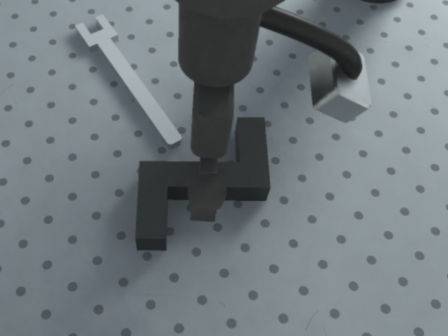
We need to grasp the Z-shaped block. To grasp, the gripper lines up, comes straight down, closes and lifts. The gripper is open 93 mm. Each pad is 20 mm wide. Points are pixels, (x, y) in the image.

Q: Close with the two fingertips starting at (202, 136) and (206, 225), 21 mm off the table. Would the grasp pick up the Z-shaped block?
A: Yes
